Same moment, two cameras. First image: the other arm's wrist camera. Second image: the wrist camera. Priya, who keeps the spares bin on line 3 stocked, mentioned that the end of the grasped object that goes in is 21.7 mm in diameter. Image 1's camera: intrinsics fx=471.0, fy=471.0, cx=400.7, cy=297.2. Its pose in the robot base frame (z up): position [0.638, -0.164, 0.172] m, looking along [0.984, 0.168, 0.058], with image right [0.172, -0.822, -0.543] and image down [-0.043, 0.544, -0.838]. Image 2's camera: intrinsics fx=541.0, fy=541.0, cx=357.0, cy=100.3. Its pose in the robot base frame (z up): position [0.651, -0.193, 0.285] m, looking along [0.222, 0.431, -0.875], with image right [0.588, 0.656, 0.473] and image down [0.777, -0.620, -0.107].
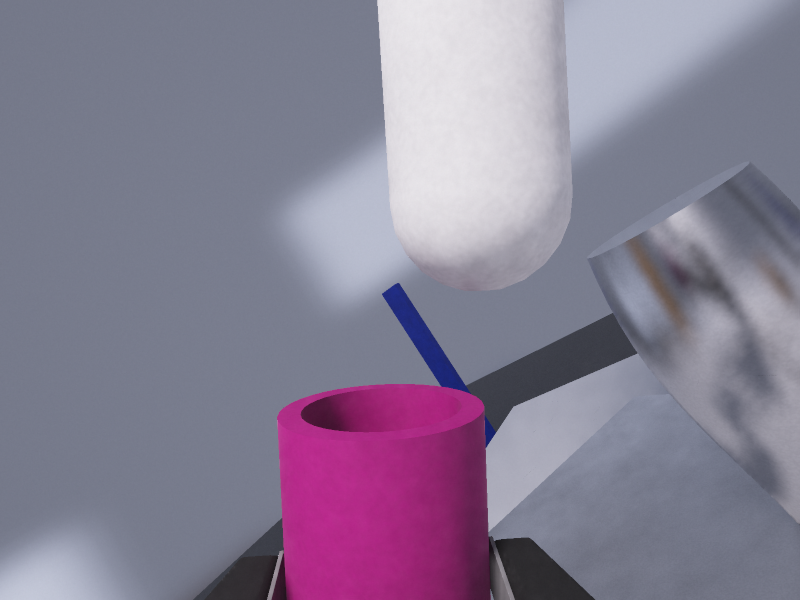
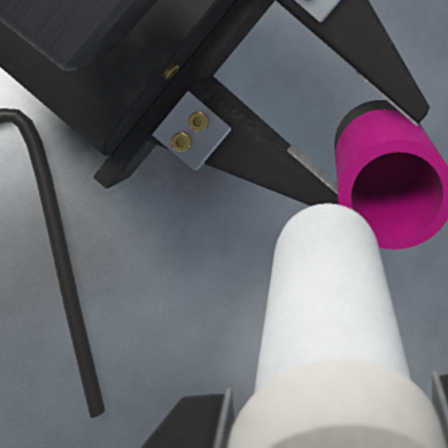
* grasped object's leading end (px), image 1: (483,290)
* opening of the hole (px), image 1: (381,406)
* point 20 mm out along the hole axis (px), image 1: (376,274)
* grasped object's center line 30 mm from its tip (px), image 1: (469,42)
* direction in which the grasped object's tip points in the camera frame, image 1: [0.06, 1.00, 0.04]
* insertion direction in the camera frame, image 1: [0.04, 1.00, 0.04]
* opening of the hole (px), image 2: (397,195)
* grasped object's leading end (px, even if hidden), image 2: (325,233)
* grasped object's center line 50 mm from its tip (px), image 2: (334,398)
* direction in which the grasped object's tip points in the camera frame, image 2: [-0.08, -0.21, 0.97]
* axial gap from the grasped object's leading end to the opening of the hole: 17.4 mm
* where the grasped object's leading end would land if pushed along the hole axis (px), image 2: (325,202)
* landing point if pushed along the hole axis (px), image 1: (488,429)
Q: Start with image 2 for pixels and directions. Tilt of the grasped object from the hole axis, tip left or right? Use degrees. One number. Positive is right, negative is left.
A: -1
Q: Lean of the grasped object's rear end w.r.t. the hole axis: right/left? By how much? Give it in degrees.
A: right, 1°
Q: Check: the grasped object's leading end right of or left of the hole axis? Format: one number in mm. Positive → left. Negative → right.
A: 18.6
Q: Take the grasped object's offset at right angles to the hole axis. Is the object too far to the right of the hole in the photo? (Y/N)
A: N
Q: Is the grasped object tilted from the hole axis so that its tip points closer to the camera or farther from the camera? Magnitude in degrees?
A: farther, 1°
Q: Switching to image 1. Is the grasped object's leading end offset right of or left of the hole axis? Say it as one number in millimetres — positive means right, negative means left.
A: 14.4
